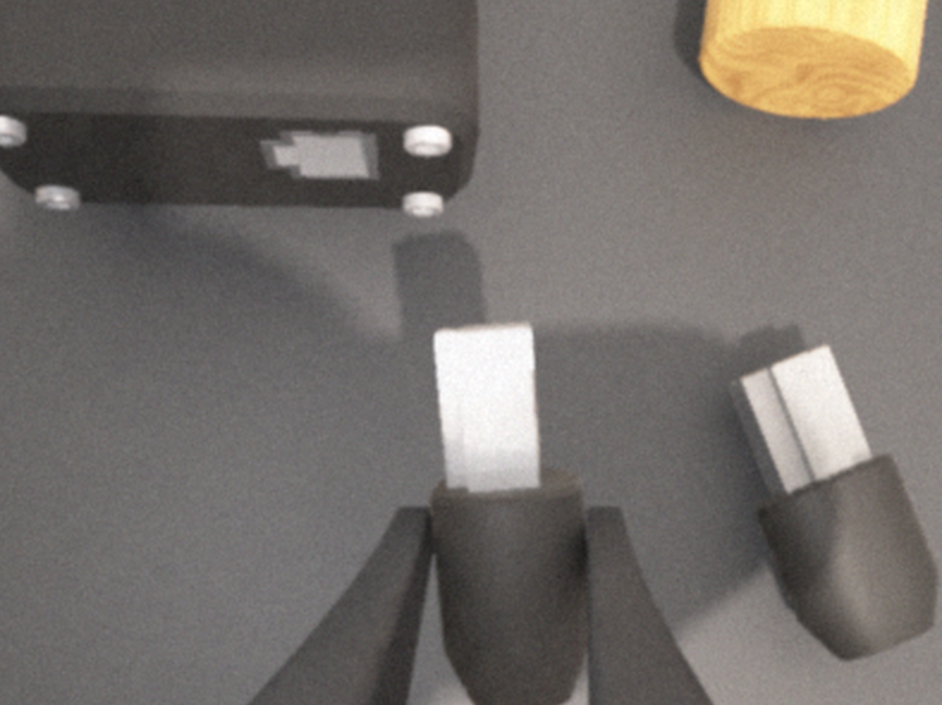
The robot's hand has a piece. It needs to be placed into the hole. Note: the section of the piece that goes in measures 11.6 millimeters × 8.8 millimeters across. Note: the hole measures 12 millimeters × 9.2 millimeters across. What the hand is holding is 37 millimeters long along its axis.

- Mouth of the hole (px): (332, 156)
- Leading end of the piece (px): (494, 326)
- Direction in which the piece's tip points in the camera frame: [-0.07, -0.98, -0.20]
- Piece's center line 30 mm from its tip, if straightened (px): (501, 642)
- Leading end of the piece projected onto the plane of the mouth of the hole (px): (489, 115)
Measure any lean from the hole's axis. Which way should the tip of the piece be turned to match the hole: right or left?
Right
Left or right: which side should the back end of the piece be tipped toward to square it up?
Left
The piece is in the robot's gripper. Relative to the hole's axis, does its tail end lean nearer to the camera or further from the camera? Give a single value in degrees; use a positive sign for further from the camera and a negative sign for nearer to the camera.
+14
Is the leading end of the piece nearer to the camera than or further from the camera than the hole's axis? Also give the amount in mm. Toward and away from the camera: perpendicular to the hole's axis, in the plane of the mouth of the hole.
Nearer, 13 mm
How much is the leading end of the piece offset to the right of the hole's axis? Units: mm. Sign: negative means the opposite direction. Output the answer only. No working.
+16
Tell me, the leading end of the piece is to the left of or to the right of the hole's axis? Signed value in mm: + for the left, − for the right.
-16
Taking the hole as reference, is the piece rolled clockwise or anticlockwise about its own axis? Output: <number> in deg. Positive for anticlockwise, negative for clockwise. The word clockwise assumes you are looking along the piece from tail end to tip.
+8
